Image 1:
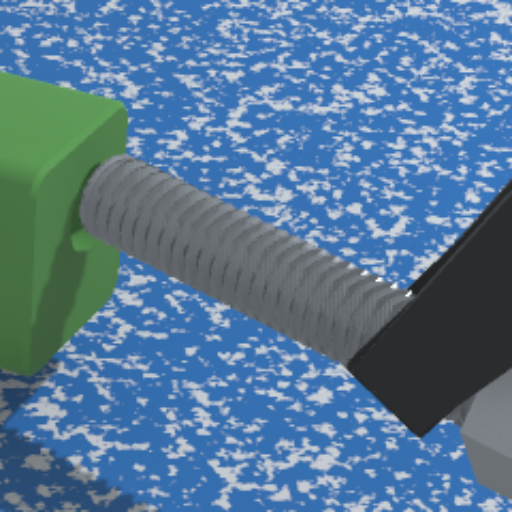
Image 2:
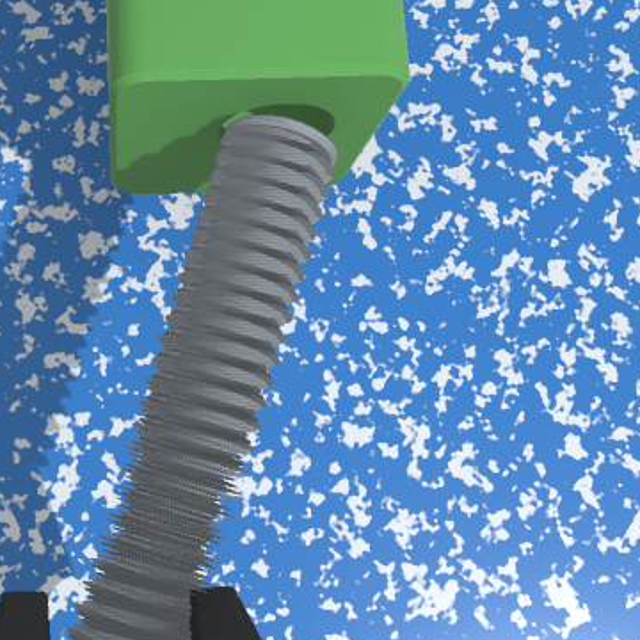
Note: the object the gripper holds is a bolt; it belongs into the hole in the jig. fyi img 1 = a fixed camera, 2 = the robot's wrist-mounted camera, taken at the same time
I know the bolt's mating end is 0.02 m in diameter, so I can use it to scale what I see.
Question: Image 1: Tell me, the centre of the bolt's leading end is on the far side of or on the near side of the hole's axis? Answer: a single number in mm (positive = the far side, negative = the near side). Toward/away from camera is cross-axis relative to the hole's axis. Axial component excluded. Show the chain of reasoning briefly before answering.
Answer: Image 1: leading end at (109, 194), hole at (90, 207)
Image 2: leading end at (281, 142), hole at (276, 130)
Let g be the gap along the axis, d the offset away from image 1's camera, and s the offset downward in image 1
s ≈ -3.8 mm
In image 1 it looks 3.1 mm out along the axis: 0.93 g + 0.36 d = 3.1
In image 2 it looks 0.7 mm across the axis (right is positive): 0.75 d - 0.66 s = 0.7
Solving: g = 4.3 mm, d = -2.4 mm
Answer: -2.4
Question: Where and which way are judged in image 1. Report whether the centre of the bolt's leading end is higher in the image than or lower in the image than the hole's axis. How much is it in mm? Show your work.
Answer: Leading end at (109, 194), hole at (90, 207)
Gap along the axis ≈ 4.2 mm
Pushed straight in, it lands at (91, 189)
Its miss has a component of 17.4 px toward the top of the picture
Scale that way ≈ 4.61 px/mm
Offset = 17.4 / 4.61 = 3.8 mm
Answer: 3.8 mm higher
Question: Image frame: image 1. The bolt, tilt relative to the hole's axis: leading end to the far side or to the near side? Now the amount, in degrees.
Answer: 16° to the far side
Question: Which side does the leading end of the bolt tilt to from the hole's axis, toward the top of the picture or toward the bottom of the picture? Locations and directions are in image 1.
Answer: up
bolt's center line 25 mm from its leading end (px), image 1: (194, 237)
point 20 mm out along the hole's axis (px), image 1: (174, 230)
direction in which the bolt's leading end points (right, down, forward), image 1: [-0.75, -0.40, 0.54]
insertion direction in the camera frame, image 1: [-0.92, -0.26, 0.29]
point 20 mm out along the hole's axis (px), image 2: (283, 239)
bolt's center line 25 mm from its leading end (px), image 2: (240, 278)
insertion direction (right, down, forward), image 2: [-0.02, -0.98, 0.20]
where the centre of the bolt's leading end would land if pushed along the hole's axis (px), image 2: (279, 119)
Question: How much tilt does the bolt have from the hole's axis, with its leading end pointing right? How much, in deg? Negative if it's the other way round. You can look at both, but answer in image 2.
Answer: 19
